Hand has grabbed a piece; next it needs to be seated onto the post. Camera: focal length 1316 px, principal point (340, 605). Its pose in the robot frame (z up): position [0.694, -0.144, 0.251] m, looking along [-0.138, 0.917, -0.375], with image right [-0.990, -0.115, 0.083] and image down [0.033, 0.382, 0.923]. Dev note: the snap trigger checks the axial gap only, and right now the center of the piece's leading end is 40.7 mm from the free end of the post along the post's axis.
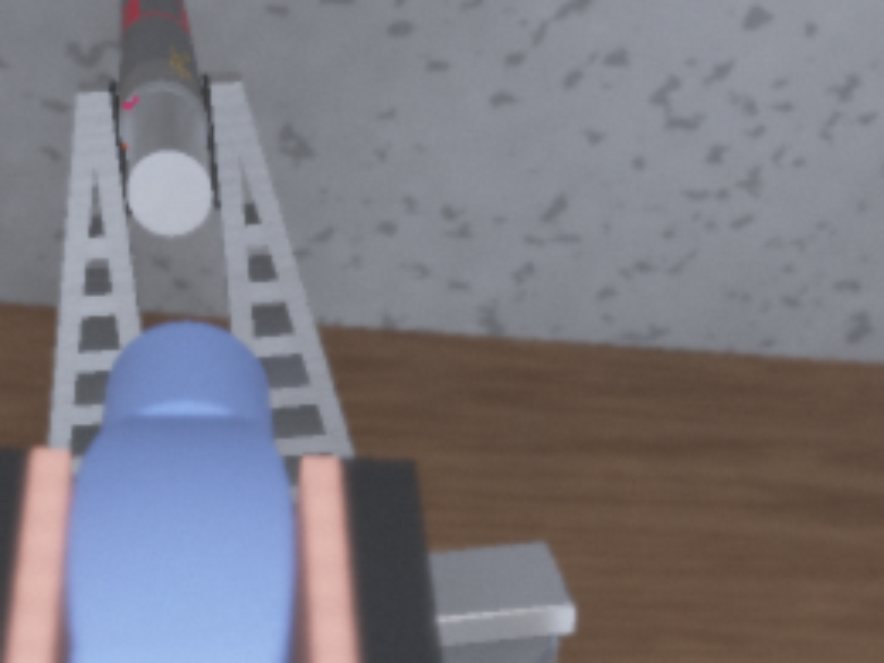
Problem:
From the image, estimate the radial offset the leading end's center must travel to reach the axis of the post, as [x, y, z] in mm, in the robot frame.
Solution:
[0.3, -3.1, -2.0]
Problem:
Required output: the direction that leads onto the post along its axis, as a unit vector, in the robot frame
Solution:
[0.00, 0.56, -0.83]
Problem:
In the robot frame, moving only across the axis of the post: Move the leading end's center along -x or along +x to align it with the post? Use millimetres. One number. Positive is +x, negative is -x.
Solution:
0
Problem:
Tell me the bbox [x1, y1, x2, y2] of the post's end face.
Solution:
[127, 151, 211, 235]
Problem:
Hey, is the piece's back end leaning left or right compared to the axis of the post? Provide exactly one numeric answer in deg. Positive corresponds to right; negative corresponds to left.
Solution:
-3
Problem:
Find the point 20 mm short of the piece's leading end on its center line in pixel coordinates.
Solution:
(186, 533)
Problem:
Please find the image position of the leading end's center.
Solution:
(188, 396)
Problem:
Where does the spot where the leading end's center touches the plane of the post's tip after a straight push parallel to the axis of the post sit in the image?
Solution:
(173, 229)
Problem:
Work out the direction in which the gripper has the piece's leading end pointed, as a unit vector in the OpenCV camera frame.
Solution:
[-0.09, -0.58, 0.81]
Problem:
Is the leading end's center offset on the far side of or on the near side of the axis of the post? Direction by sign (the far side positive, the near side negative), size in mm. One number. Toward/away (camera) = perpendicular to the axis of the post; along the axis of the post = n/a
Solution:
+4
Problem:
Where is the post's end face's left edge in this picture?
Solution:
(127, 196)
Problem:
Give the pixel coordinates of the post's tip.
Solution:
(169, 194)
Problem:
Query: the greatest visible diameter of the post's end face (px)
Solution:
86 px
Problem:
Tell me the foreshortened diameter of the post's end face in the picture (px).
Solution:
83 px
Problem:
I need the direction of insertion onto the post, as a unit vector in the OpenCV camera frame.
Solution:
[-0.13, -0.55, 0.82]
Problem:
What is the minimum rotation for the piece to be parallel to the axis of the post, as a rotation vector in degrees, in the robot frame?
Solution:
[2, -2, -1]
